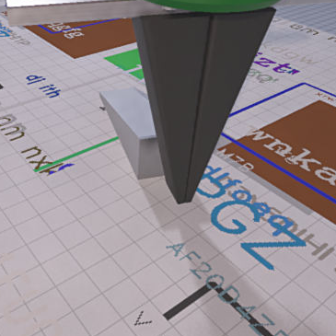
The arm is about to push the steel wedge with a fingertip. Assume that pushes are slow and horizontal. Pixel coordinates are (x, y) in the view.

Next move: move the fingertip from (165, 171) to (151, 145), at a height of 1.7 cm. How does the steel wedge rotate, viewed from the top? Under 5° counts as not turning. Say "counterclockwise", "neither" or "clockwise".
neither
